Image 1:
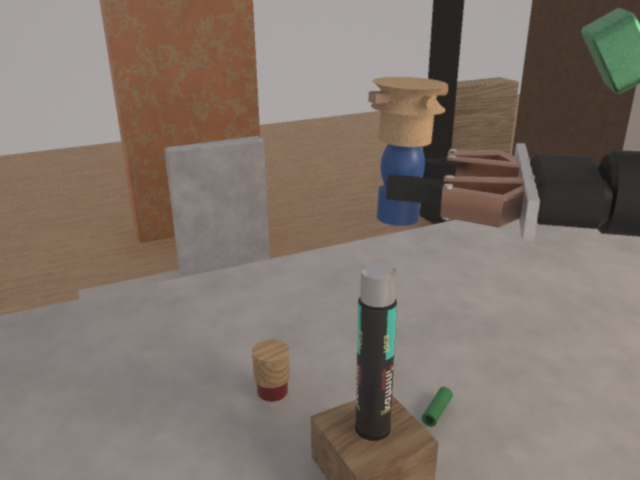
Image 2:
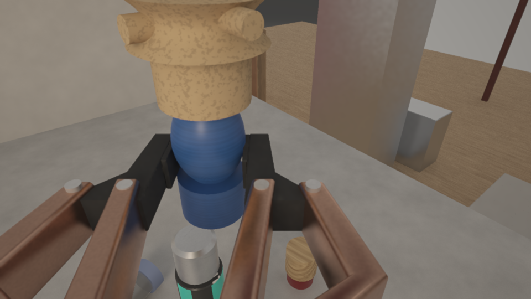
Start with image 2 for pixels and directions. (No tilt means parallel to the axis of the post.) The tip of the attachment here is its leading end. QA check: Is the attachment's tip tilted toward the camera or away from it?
The tip is tilted 2.5° away from the camera.

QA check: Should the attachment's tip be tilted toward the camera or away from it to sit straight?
The tip should be tilted 2.5° toward the camera.

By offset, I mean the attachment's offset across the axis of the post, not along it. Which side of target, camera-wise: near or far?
Near.

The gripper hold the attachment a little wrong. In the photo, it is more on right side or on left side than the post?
Right side

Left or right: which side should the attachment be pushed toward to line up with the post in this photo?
left
